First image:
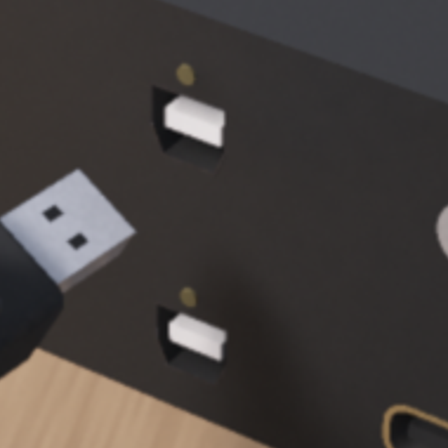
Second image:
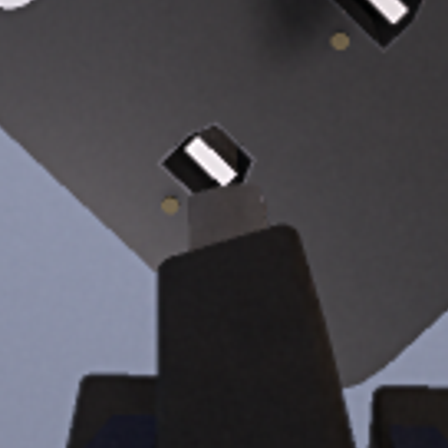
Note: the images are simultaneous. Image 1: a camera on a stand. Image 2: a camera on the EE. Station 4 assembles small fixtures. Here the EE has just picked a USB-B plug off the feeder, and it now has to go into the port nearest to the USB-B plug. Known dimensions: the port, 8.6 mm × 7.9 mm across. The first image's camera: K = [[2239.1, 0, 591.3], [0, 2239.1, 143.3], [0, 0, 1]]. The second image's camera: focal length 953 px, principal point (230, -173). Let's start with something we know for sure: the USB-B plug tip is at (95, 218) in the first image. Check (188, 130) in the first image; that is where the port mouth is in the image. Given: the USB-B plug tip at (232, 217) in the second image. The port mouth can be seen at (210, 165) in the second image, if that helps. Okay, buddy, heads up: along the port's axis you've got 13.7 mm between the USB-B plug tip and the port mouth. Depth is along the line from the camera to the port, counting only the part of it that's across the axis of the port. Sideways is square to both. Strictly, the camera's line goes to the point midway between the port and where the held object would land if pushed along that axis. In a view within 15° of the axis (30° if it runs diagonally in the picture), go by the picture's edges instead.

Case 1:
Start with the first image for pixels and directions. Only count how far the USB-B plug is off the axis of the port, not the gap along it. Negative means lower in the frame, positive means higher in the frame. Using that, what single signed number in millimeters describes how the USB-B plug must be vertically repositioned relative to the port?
+1 mm

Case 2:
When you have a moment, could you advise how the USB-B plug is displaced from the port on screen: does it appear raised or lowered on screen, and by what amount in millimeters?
Lowered, 1 mm

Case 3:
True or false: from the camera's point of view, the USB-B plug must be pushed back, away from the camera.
False

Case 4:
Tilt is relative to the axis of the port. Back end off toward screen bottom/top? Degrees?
Toward screen top, 5°

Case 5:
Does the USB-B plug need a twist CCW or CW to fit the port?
It needs a 29° twist CCW.

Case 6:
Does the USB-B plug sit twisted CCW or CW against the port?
It sits twisted 29° CW.

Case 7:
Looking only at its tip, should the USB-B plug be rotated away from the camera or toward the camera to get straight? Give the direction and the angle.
Away from the camera, 5°

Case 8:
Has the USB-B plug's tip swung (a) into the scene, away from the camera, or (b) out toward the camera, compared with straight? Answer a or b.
b
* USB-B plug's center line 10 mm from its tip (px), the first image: (19, 269)
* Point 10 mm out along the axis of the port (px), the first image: (128, 180)
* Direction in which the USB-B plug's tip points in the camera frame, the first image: [0.55, -0.44, 0.71]
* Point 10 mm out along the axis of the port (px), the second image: (207, 209)
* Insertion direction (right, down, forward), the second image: [0.02, -0.12, 0.99]
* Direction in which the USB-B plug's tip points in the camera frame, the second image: [-0.08, -0.20, 0.98]
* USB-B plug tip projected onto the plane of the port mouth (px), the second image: (233, 156)
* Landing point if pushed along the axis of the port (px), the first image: (179, 149)

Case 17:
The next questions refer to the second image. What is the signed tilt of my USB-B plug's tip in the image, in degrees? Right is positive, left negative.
-5°

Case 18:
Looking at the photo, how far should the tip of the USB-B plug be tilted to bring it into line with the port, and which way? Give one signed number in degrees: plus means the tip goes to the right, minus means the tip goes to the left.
5°

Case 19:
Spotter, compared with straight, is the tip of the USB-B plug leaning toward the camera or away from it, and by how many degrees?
Toward the camera, 5°
